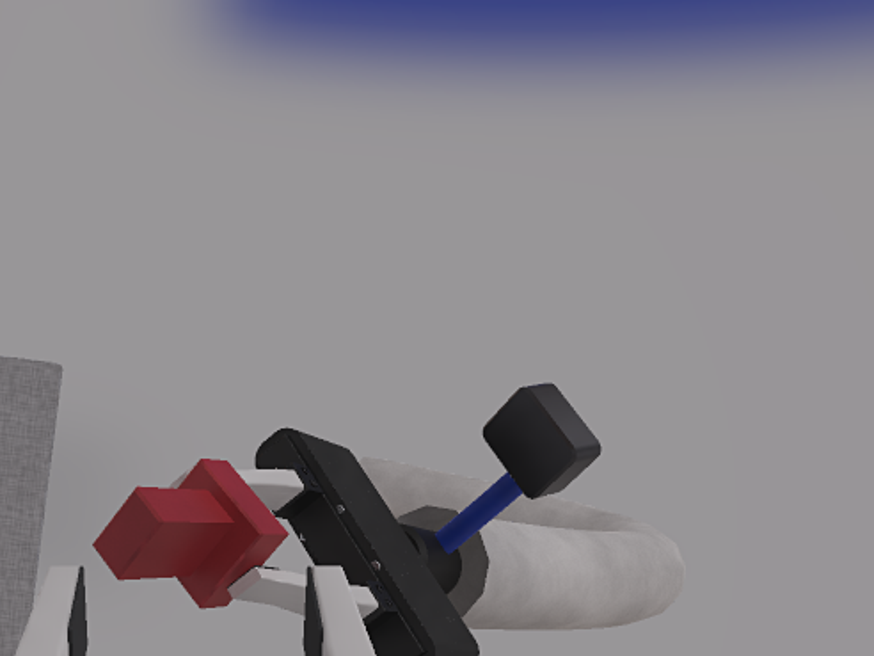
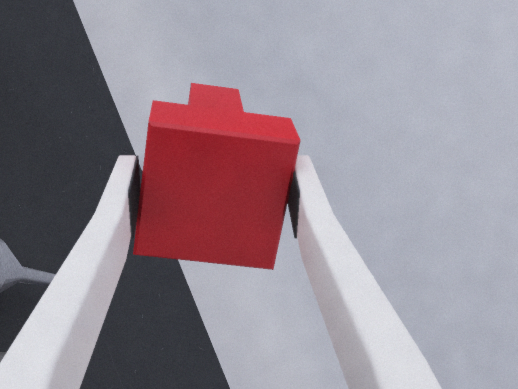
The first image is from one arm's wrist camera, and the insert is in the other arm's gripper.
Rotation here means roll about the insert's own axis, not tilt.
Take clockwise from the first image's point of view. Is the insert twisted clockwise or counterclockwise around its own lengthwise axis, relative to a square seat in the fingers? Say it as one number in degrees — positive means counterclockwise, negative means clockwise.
8
